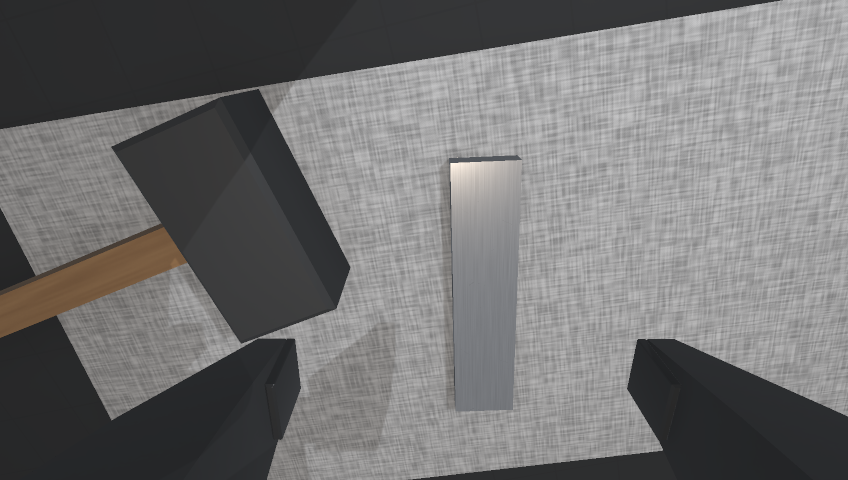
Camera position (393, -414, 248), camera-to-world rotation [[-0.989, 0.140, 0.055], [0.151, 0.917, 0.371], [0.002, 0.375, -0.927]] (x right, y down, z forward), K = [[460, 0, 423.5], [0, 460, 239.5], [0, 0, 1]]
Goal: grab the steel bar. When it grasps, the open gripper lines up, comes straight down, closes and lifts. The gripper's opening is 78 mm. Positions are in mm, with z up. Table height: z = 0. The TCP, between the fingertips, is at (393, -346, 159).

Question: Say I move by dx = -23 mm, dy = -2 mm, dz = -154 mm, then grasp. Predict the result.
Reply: It swings in the fingers, since they grip too far from its center of mass.

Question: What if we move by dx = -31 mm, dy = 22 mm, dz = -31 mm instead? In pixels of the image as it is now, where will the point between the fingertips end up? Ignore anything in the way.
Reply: (562, 347)

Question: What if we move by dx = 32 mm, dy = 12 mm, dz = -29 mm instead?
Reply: (356, 348)

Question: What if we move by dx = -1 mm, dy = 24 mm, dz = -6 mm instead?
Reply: (476, 421)

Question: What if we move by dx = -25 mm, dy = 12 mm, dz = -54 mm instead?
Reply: (527, 286)

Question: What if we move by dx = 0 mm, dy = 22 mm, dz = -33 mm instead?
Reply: (464, 356)

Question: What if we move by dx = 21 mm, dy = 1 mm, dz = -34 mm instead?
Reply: (389, 304)

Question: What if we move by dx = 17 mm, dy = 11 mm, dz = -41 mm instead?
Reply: (407, 318)

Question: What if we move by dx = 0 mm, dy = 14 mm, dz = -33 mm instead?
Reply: (461, 335)
